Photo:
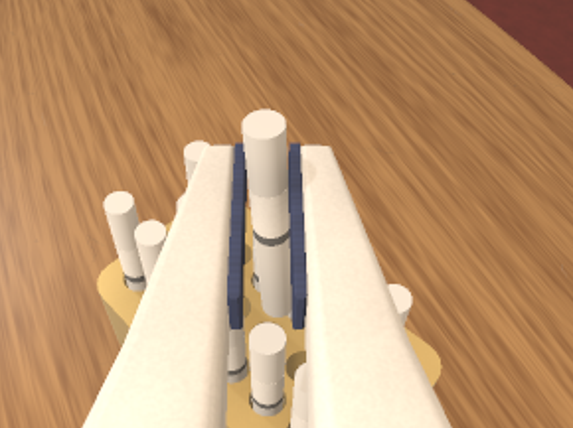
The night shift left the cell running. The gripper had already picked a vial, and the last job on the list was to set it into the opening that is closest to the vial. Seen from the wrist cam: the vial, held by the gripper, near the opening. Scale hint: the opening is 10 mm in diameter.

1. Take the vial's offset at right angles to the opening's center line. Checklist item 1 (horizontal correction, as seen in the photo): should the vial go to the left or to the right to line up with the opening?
Left
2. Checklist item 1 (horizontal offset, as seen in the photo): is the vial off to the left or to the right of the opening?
Right
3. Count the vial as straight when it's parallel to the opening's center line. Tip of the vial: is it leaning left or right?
Right.
